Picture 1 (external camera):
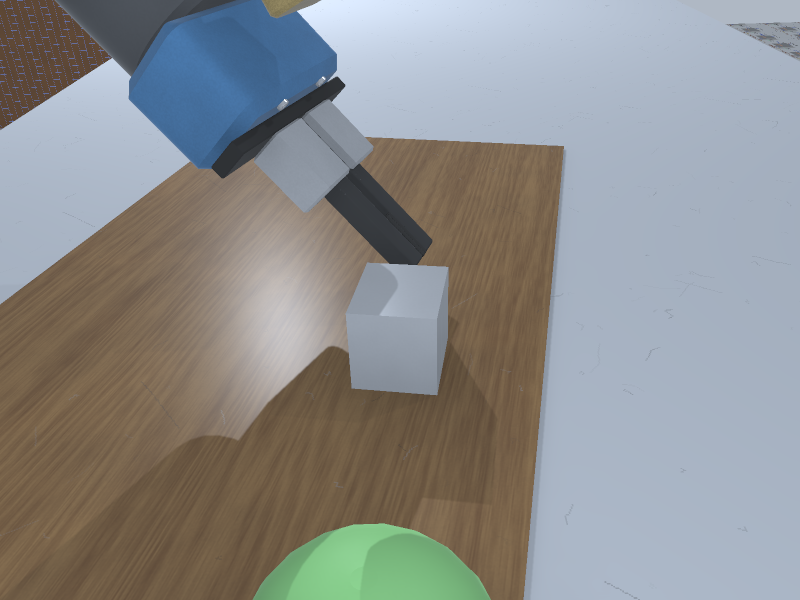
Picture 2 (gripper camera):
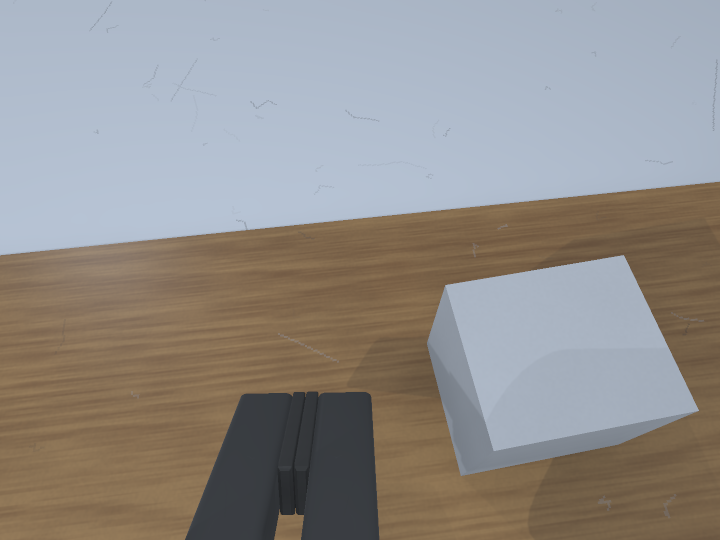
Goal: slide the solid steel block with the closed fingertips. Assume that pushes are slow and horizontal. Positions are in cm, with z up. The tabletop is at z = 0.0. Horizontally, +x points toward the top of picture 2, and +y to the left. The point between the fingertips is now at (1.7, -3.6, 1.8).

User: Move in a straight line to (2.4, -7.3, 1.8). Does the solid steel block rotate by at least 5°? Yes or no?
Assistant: No
